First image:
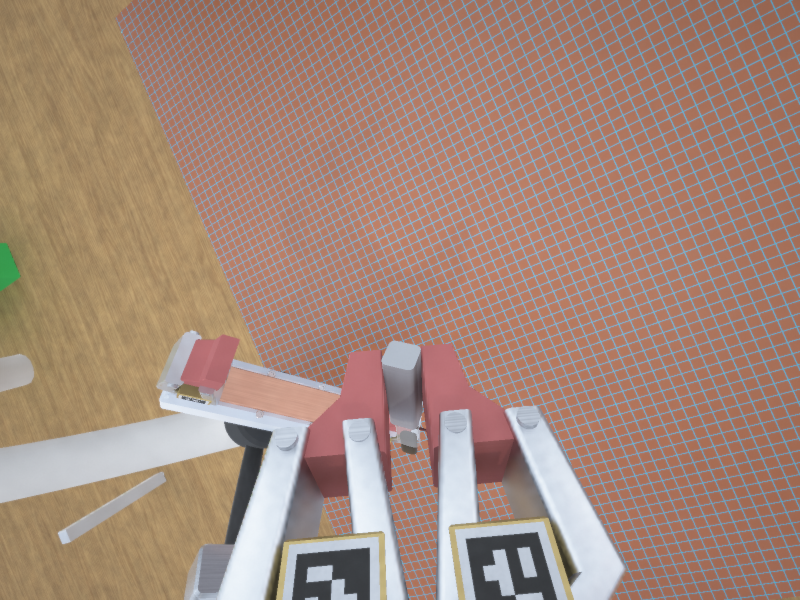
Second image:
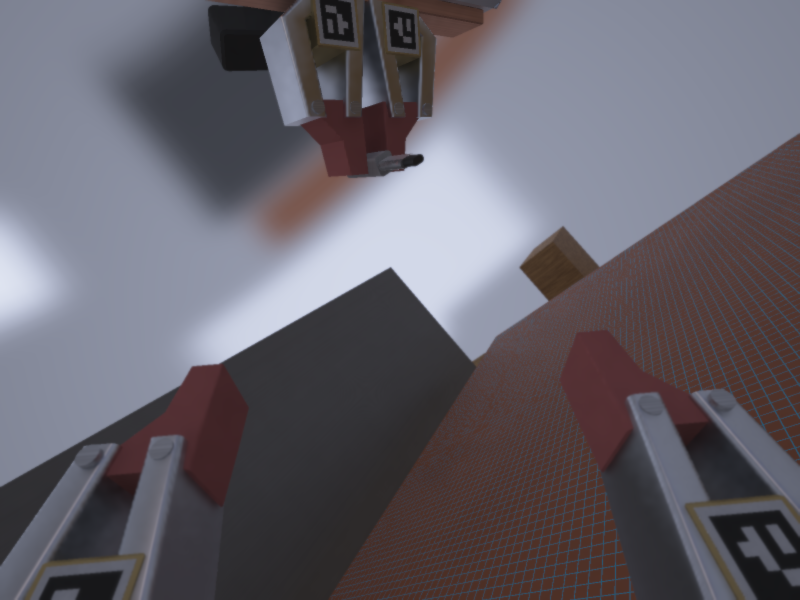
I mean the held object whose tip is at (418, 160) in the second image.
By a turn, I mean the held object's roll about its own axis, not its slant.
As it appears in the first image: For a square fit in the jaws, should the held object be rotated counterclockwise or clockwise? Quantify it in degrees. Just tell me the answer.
Counterclockwise, 23°
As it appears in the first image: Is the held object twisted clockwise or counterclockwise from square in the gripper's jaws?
Clockwise
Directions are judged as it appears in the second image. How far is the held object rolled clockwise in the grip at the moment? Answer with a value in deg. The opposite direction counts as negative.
-23
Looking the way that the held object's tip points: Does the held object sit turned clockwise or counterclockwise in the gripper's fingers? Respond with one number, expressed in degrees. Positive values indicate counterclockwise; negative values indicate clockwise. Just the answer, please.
-23
